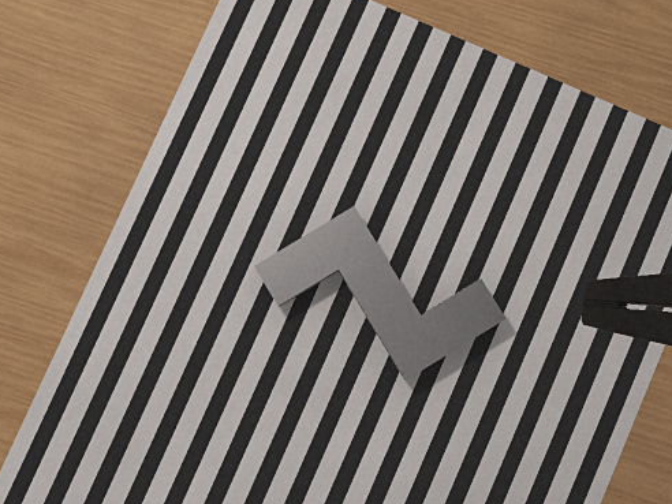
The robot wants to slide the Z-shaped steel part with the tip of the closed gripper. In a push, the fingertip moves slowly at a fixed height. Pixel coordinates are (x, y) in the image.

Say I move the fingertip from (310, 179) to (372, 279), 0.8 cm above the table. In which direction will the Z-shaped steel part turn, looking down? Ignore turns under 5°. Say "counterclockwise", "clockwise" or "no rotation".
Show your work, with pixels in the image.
In the image, it goes mostly down.
The center of mass is at (379, 292).
The push's line passes through the center of mass.
Pushing down, through the center of mass, slides it with almost no turn.
Answer: no rotation
